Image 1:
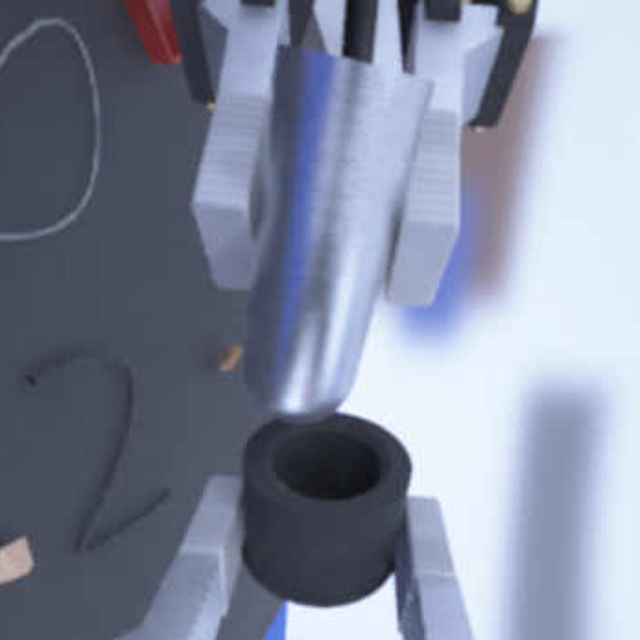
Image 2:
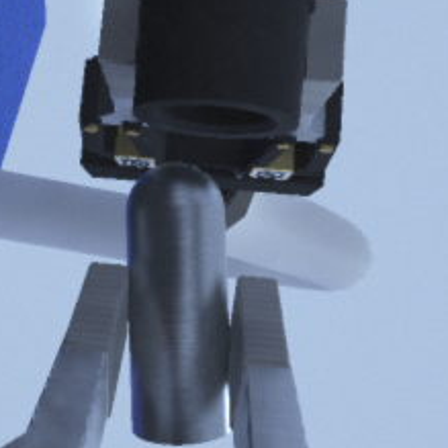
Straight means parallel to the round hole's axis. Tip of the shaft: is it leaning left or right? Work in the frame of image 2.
Left.
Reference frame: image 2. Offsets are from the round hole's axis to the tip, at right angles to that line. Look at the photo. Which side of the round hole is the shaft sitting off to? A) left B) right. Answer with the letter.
A
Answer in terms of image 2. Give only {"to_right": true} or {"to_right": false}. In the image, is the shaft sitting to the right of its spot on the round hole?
{"to_right": false}
